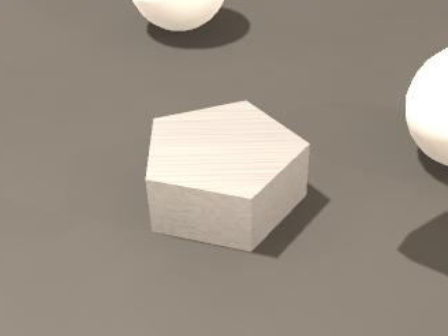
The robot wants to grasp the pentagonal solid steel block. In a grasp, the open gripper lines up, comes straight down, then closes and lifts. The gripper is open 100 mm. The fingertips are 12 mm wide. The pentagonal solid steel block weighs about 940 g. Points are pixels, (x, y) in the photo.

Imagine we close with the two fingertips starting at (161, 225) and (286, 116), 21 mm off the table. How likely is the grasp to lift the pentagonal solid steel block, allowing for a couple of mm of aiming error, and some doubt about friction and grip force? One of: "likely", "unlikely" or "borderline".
likely
